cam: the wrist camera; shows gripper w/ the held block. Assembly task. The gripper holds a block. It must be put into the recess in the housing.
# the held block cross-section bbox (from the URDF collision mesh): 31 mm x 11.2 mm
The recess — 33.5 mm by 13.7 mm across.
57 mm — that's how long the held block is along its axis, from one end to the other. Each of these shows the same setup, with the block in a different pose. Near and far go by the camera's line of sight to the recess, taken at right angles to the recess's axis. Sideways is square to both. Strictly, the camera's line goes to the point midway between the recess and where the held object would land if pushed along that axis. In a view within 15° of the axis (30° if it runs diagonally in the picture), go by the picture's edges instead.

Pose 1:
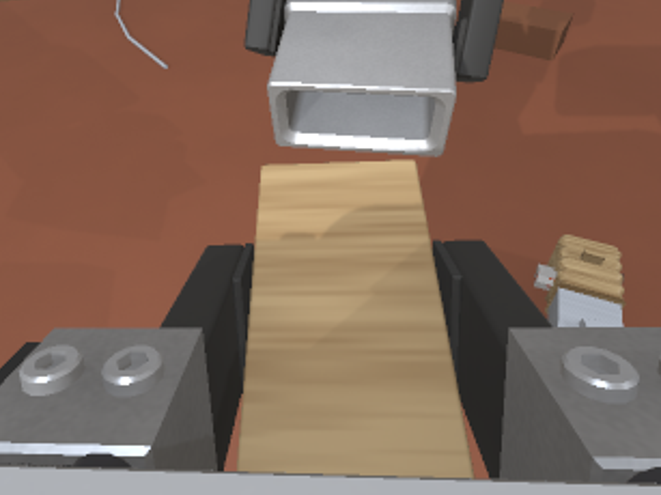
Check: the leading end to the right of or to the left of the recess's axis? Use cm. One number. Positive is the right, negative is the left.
-0.27

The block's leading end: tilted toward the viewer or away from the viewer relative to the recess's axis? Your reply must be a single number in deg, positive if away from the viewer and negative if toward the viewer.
0

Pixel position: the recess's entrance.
[357, 121]

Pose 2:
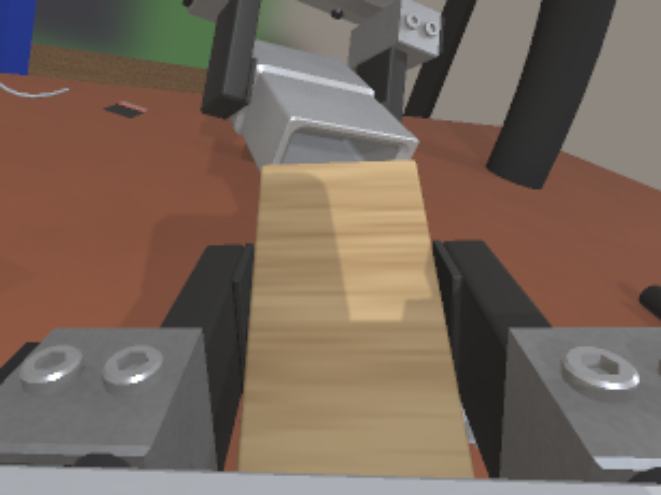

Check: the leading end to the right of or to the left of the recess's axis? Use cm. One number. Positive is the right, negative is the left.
-0.37

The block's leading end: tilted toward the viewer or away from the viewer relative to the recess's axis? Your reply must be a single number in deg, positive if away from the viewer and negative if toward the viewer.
-3

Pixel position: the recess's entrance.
[345, 163]

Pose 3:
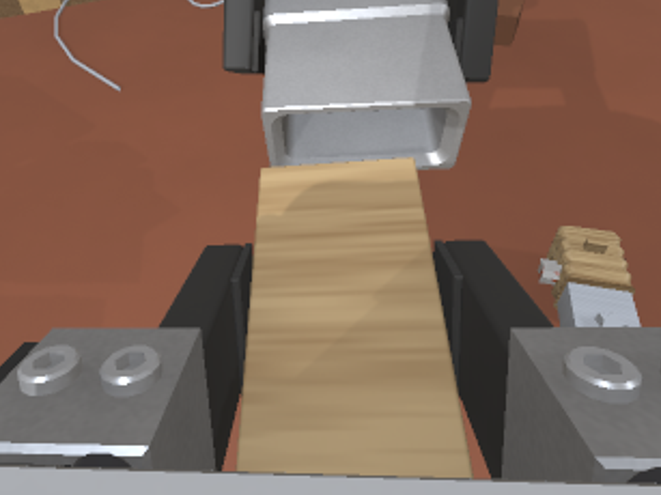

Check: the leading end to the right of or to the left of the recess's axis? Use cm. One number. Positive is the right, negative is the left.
-0.58

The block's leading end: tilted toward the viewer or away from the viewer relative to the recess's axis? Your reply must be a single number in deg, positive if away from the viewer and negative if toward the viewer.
0

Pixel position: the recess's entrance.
[362, 141]

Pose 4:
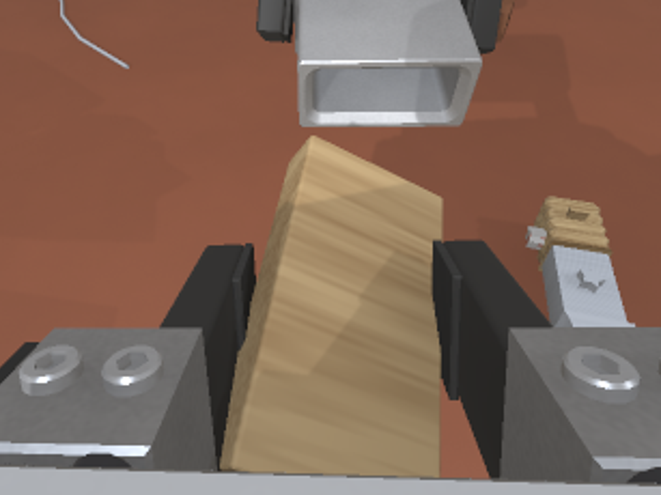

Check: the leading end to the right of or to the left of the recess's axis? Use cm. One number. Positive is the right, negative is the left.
-0.63

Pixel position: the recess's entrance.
[384, 96]

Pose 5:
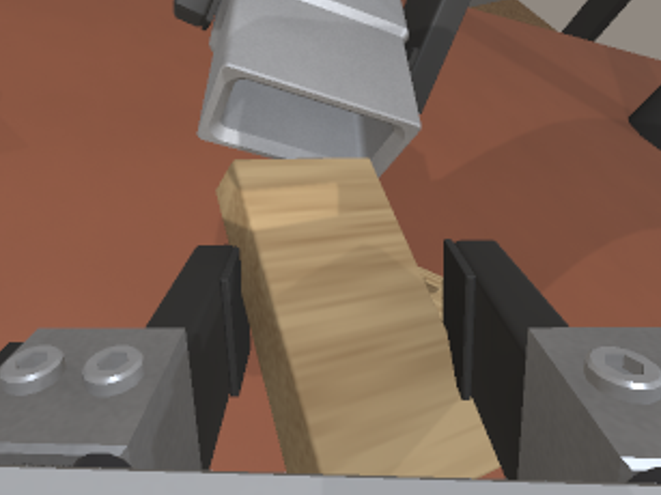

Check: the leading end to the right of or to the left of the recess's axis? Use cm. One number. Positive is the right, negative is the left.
-0.23

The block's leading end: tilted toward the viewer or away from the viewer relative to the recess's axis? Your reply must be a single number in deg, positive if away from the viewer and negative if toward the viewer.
-11

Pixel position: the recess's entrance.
[307, 133]
